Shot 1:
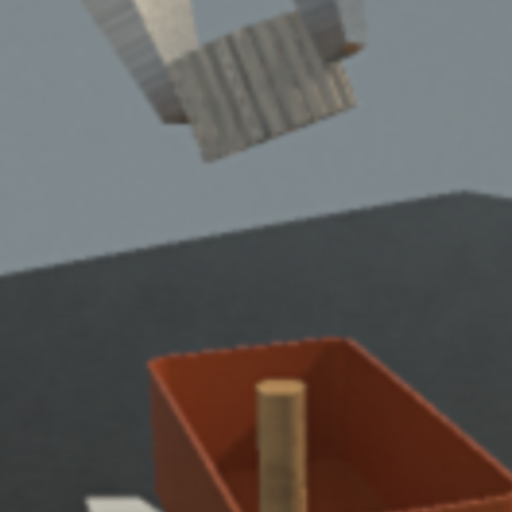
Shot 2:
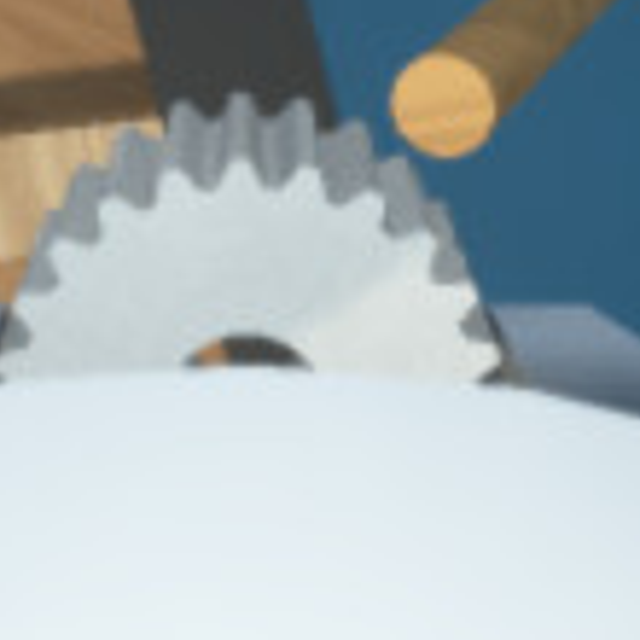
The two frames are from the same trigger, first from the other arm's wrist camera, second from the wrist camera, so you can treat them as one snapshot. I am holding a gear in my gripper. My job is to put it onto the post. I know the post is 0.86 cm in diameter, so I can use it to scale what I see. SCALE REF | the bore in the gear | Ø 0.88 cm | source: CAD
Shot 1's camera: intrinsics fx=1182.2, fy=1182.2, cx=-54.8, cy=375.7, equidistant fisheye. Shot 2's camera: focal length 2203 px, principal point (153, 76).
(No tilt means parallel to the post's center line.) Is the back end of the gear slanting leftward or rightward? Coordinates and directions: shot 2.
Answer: It slants rightward.

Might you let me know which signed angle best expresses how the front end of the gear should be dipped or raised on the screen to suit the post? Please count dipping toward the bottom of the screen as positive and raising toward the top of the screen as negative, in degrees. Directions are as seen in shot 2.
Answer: -2.6°

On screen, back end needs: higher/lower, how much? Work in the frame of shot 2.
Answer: Lower, 2.6°

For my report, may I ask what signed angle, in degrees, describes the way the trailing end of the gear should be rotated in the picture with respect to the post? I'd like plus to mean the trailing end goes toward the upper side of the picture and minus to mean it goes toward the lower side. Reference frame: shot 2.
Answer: -2.6°

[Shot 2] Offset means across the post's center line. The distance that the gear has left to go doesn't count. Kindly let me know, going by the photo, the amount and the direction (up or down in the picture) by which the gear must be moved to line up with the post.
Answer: Up, 2.7 mm

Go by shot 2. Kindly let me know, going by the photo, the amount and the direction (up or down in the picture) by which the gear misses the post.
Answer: Down, 2.7 mm

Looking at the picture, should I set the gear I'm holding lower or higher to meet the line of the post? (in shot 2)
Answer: higher

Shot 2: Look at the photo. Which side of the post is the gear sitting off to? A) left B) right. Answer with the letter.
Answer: A
